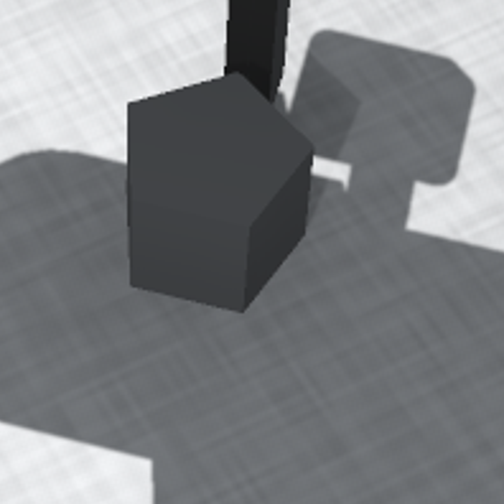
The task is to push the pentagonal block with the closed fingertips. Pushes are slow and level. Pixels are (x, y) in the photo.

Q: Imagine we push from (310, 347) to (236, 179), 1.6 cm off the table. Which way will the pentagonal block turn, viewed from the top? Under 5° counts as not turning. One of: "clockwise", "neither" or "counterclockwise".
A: counterclockwise
